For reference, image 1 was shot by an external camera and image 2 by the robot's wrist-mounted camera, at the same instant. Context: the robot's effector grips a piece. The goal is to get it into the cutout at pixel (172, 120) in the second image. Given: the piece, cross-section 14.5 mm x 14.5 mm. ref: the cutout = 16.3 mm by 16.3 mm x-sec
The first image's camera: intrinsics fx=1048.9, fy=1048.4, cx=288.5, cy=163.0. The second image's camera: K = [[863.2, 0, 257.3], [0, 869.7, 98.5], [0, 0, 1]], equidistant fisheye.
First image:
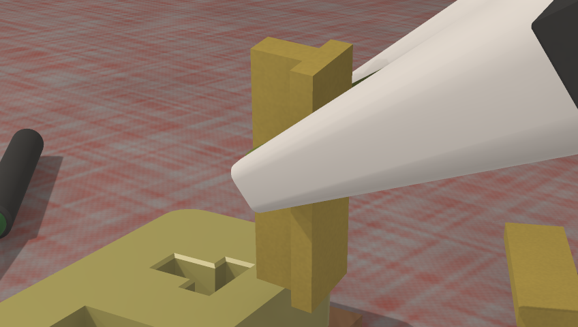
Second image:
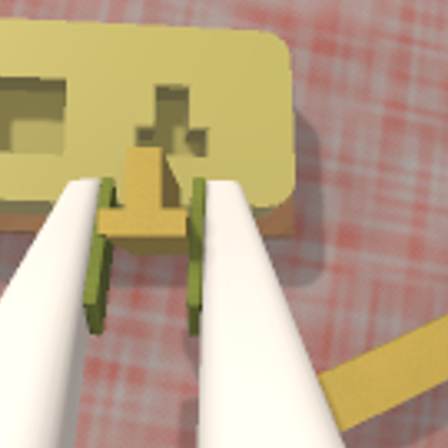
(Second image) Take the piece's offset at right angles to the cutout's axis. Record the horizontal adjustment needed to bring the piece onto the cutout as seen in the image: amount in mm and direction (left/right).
1.2 mm right
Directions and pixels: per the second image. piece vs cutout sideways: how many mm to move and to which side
1.2 mm, right
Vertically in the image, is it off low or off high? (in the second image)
Low
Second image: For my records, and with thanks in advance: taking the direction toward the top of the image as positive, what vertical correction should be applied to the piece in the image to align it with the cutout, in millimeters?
+24.4 mm
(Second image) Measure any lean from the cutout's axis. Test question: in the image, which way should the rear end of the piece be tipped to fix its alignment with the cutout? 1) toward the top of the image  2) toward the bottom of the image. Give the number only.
1
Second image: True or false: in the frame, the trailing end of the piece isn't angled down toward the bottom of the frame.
False
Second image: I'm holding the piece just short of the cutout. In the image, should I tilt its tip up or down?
Down
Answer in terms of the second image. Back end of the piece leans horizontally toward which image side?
Left
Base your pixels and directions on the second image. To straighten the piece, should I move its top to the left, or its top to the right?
Top to the right
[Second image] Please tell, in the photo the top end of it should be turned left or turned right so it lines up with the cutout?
right
